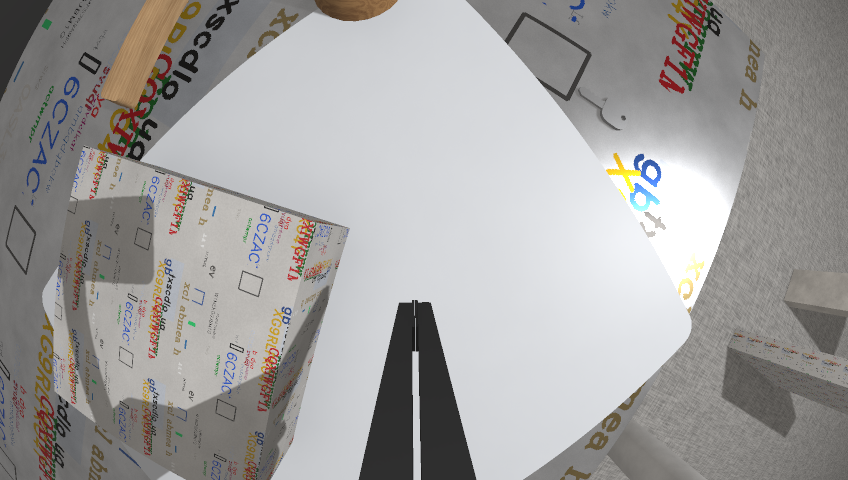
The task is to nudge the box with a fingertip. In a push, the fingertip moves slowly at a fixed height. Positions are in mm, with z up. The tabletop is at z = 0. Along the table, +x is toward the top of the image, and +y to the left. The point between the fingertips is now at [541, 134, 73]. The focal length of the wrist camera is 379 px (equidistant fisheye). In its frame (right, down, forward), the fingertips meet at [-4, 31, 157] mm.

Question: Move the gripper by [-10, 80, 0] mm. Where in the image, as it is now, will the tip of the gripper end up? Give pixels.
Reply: [238, 329]

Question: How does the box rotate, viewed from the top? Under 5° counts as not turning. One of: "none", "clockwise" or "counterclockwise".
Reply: none
